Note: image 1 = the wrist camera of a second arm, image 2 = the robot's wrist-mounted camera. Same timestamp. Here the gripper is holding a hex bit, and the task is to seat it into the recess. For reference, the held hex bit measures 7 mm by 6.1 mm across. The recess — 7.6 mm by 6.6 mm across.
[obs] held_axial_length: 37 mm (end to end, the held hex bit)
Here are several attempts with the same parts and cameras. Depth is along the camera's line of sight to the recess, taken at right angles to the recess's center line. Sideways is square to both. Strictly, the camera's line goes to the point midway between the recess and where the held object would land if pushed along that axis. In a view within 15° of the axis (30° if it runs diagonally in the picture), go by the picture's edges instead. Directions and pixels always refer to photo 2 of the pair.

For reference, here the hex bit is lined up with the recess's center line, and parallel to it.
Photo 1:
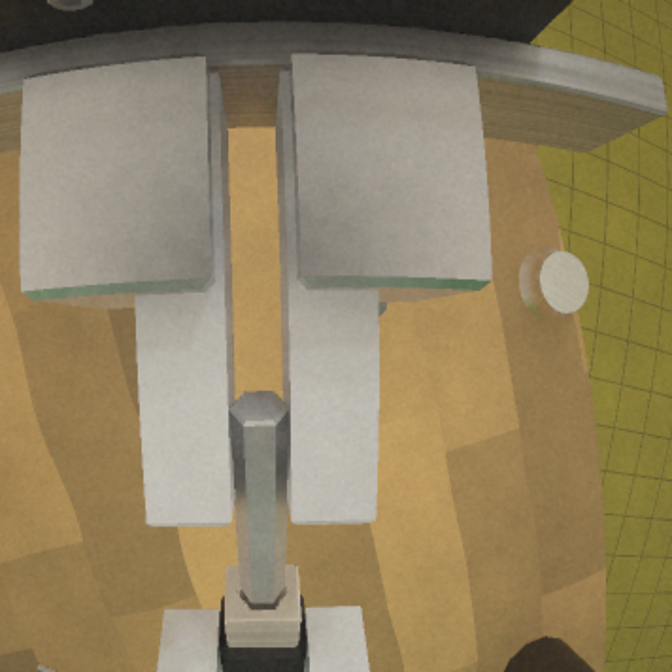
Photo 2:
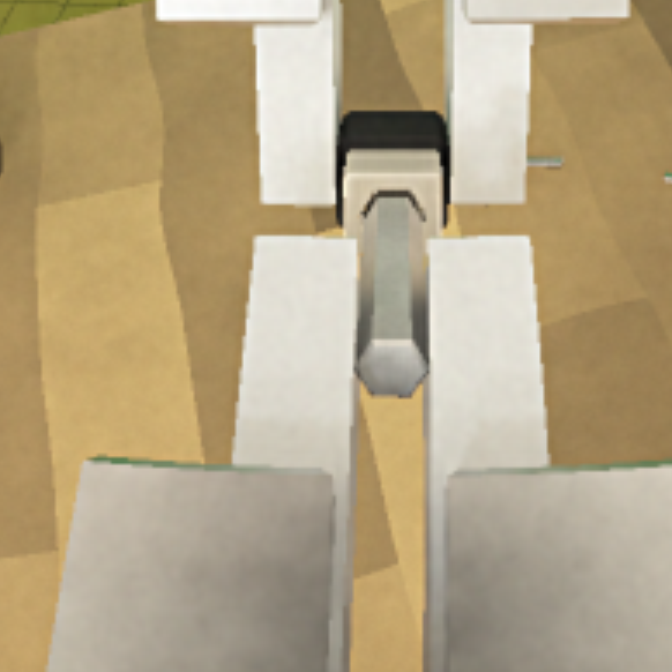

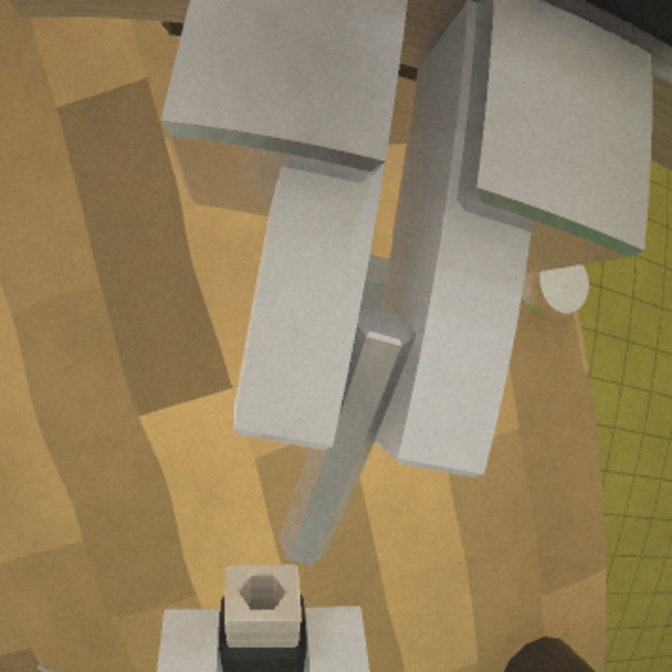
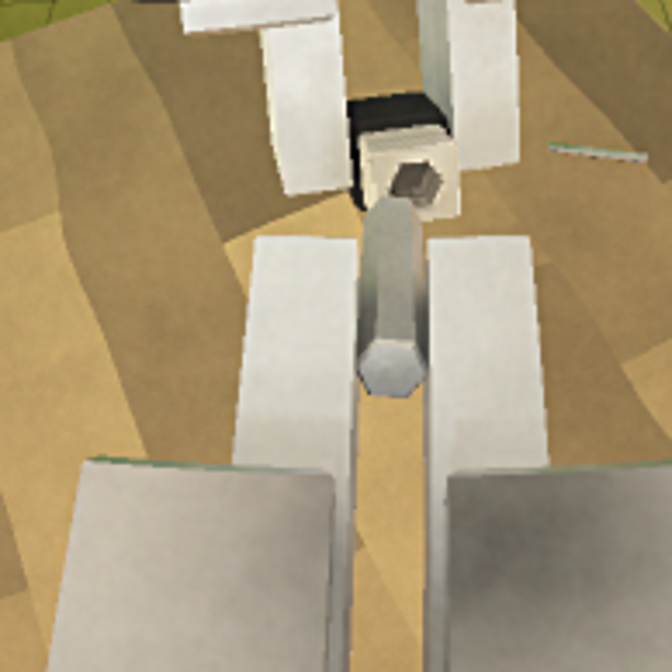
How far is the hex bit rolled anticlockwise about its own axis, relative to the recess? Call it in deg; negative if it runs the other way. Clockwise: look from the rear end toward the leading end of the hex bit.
-11.0
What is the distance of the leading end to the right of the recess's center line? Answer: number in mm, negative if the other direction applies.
-5
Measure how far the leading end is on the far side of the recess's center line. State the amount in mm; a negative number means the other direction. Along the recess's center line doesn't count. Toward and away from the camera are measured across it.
-3
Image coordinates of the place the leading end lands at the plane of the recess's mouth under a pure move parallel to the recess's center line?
(374, 184)
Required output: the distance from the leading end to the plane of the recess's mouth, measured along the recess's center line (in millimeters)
13 mm

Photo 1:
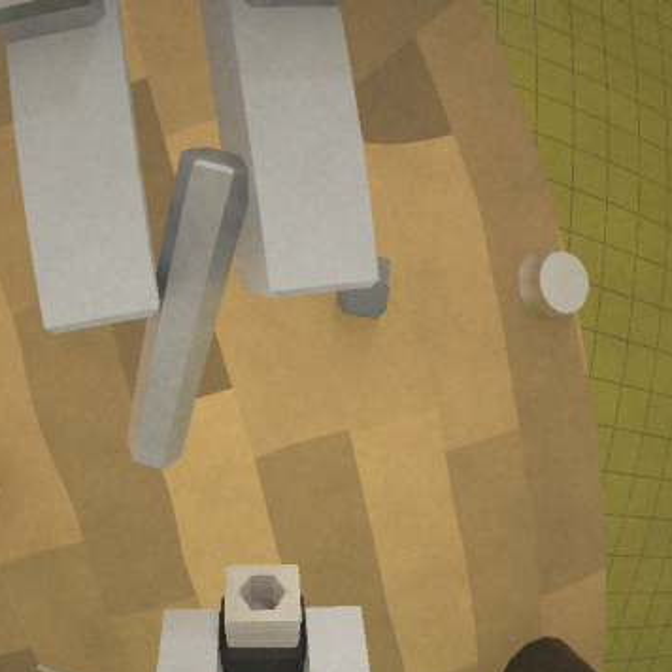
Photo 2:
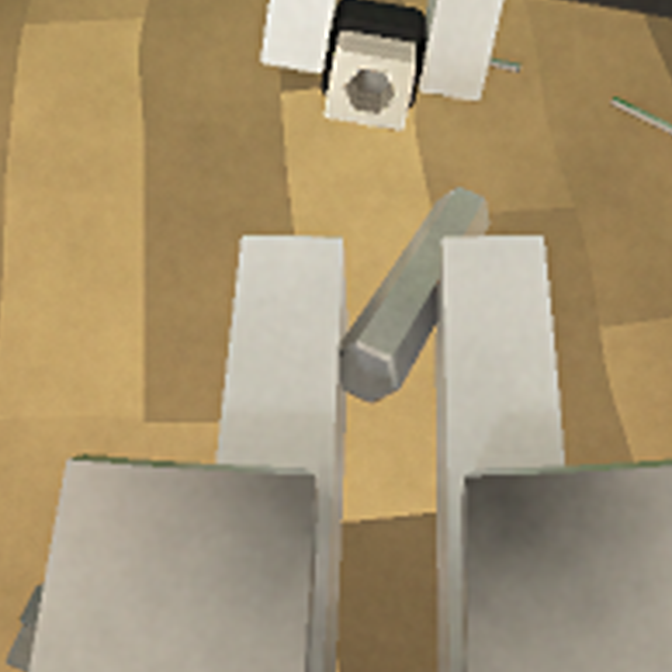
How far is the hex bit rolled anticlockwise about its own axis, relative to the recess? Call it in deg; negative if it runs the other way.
-7.0
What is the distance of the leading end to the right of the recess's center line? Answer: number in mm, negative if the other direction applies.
13
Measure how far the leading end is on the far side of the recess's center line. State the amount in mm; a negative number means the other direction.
3
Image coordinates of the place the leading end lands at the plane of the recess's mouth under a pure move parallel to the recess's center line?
(457, 114)
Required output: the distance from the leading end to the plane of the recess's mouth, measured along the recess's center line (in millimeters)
30 mm

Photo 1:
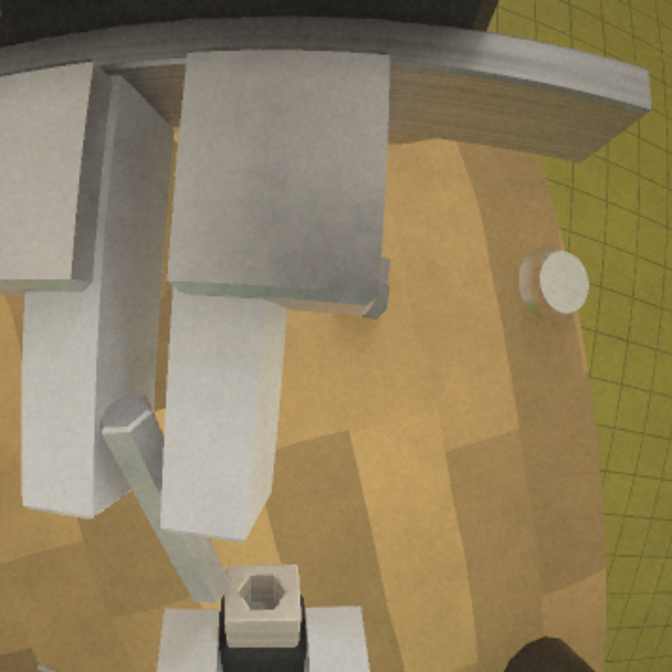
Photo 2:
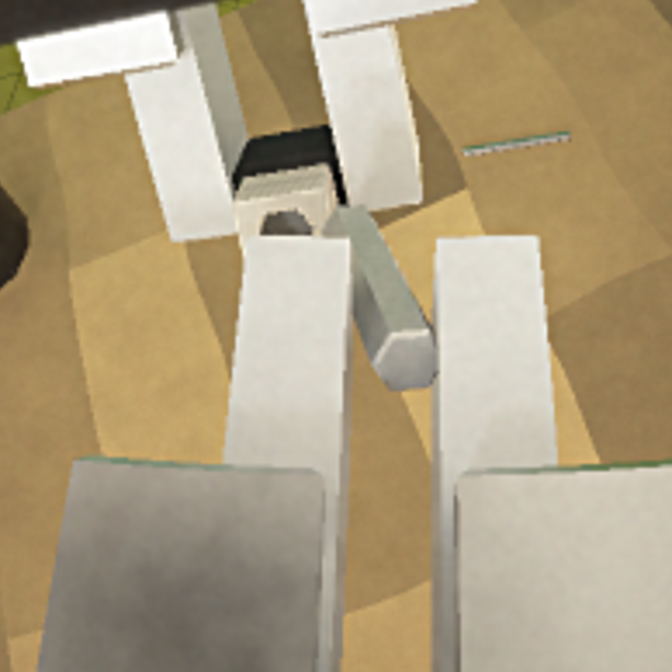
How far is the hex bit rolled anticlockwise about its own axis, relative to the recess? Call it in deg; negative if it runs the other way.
-11.0
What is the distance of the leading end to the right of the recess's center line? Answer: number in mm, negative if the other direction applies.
7
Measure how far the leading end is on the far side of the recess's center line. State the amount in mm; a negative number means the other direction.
-3
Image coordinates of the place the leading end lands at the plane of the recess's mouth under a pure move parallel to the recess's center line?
(350, 222)
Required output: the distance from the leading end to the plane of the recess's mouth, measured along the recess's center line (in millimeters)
2 mm

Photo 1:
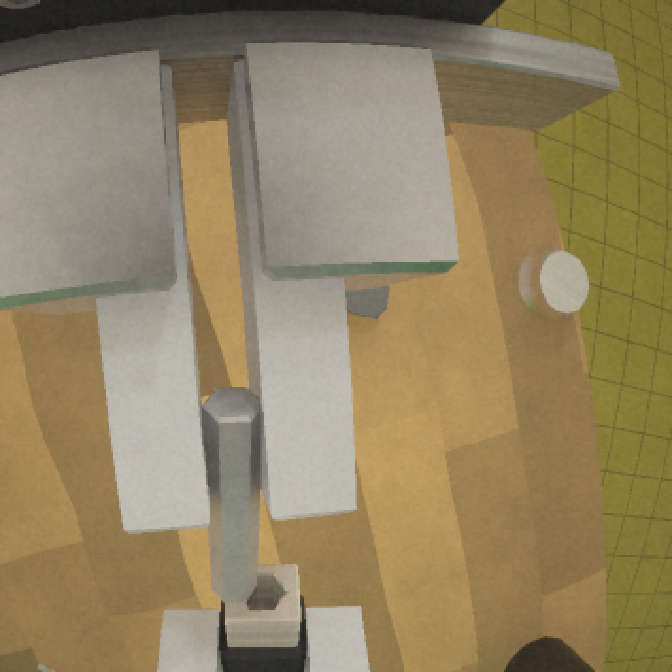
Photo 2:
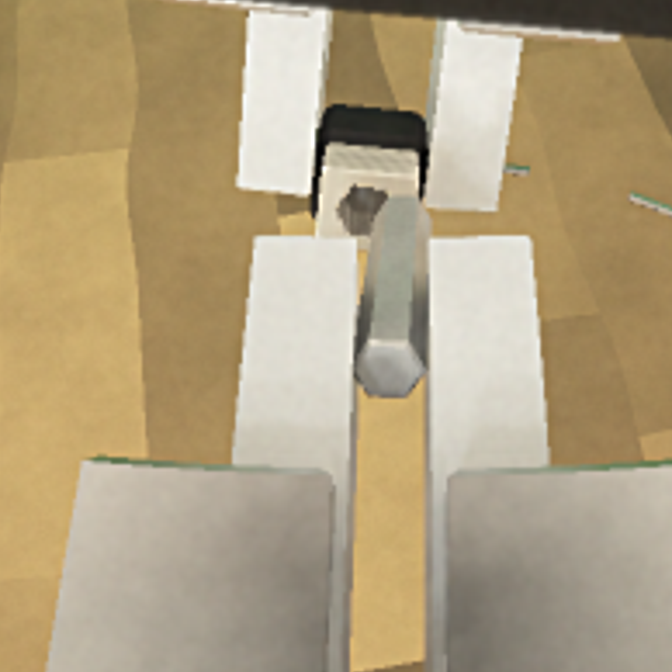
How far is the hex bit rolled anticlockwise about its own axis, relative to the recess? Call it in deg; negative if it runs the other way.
5.0
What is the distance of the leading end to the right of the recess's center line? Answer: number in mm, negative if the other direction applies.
4
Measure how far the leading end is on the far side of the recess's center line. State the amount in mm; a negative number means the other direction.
0
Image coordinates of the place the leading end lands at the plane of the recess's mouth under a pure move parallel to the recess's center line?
(402, 212)
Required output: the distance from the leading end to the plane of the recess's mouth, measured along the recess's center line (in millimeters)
2 mm
